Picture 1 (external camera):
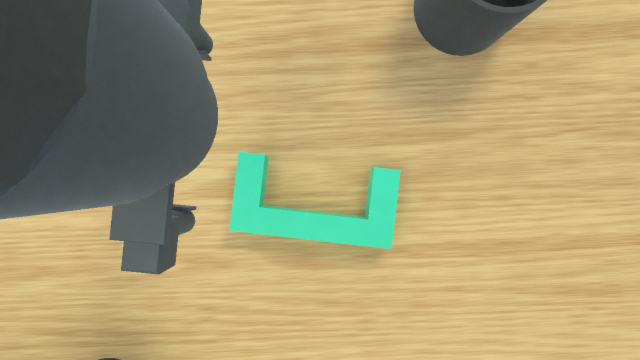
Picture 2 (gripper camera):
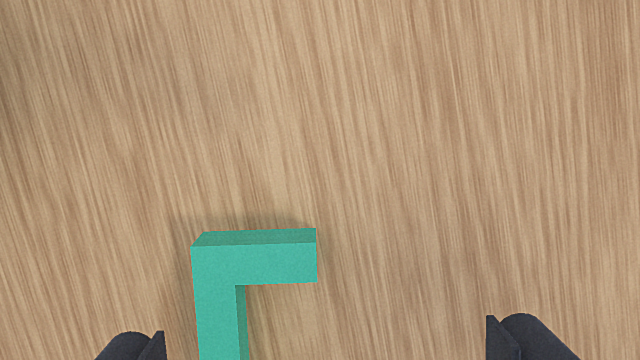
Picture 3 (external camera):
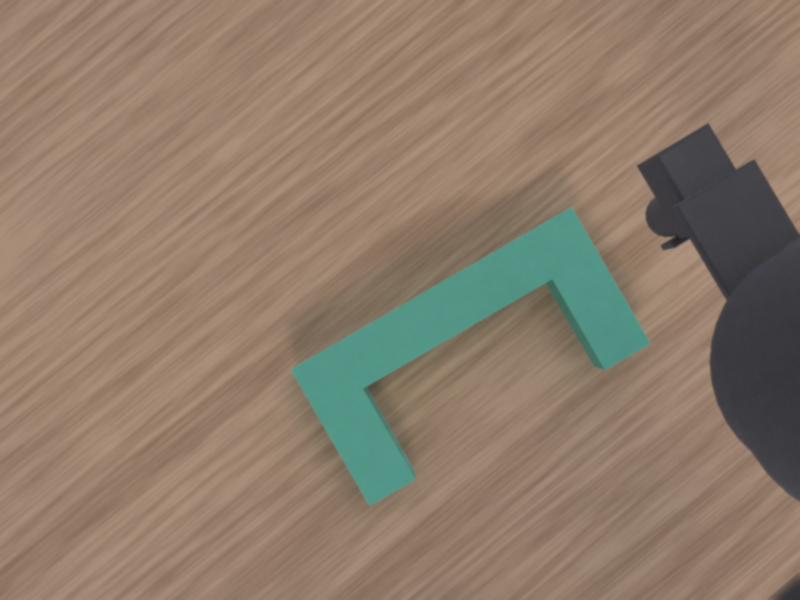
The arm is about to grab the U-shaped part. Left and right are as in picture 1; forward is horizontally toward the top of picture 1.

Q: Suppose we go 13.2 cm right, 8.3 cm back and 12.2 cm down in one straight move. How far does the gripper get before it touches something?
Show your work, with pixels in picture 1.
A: Path of the gripper's tip: [190, 132] to [396, 250]
Height above the table: 13.3 cm to 1.1 cm
After 17.4 cm, a finger hits the U-shaped part at [382, 188].
Answer: About 17.4 cm
